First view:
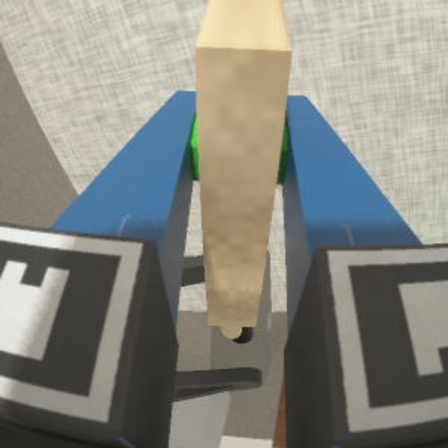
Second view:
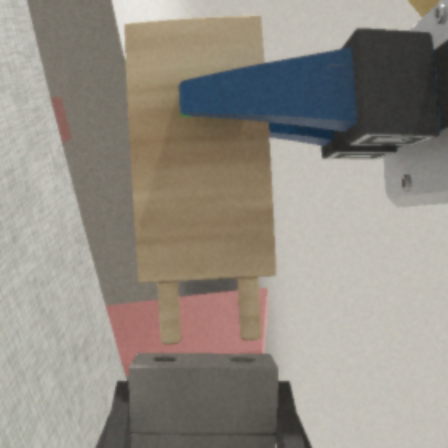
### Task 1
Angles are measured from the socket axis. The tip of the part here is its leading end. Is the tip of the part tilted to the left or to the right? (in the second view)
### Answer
The tip is tilted to the right.

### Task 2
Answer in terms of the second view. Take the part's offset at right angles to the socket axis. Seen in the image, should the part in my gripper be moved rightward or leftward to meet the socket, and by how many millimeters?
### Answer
Leftward, 2 mm

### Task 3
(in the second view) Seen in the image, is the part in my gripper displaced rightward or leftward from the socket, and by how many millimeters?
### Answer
Rightward, 2 mm

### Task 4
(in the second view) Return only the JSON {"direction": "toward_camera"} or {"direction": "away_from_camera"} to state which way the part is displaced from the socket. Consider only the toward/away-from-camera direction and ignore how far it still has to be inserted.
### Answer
{"direction": "toward_camera"}

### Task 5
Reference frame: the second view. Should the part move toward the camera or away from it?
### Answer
away

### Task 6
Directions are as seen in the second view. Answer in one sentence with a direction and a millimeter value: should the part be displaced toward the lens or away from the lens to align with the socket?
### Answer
It should be displaced 3 mm away from the lens.
